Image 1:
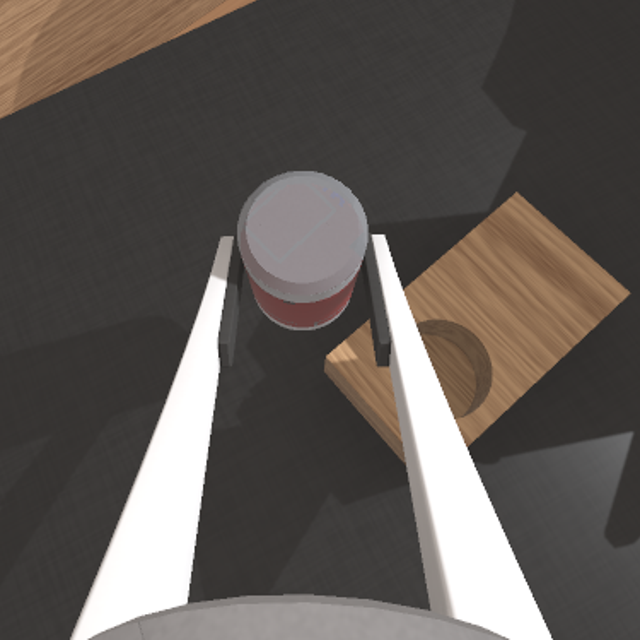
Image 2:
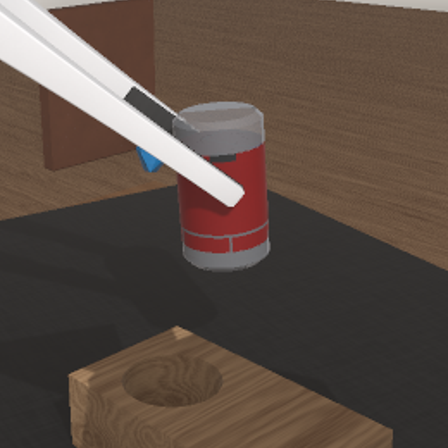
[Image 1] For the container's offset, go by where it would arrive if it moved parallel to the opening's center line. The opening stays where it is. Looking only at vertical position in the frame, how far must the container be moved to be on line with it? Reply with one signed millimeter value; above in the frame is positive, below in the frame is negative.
-19.7 mm
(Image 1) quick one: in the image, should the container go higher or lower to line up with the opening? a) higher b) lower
b
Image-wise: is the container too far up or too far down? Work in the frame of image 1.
Too far up
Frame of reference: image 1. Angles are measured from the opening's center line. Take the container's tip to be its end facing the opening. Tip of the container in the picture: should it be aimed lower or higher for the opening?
lower
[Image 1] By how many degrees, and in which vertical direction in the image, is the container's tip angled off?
4° up
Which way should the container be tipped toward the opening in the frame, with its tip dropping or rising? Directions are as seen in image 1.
dropping
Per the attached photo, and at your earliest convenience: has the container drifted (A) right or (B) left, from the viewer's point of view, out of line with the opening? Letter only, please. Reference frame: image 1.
B
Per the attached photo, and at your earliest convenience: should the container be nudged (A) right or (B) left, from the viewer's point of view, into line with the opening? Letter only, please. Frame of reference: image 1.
A
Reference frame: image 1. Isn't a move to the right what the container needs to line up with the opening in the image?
Yes
